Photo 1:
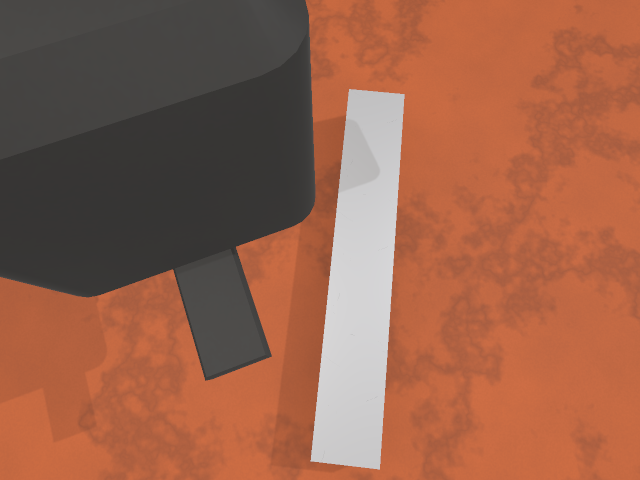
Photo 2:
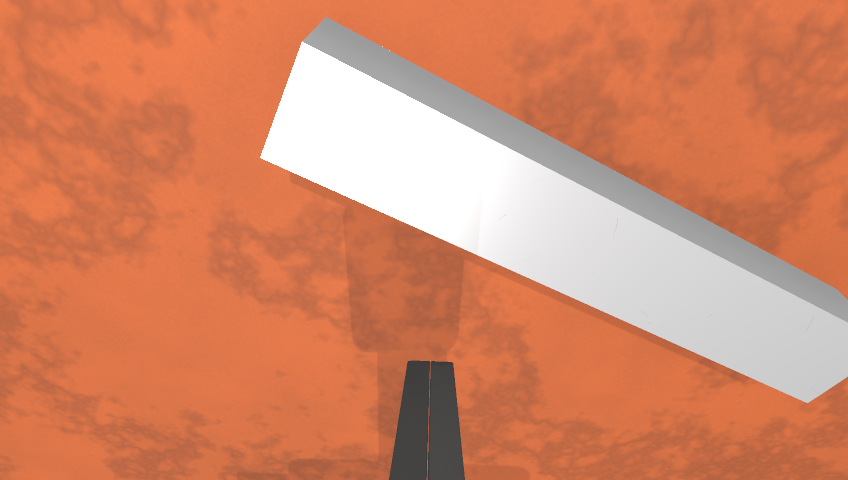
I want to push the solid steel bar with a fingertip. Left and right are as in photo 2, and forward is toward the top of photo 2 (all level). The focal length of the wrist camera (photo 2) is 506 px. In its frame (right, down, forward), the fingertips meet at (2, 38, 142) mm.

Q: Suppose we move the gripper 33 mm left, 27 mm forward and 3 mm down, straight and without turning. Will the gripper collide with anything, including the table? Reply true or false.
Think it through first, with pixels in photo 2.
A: Path of the gripper's tip: (430, 373) to (304, 290)
Height above the table: 16 mm to 13 mm
Nothing is in the way.
Answer: false

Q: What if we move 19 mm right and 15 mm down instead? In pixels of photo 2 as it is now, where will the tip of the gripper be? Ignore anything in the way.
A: (491, 336)
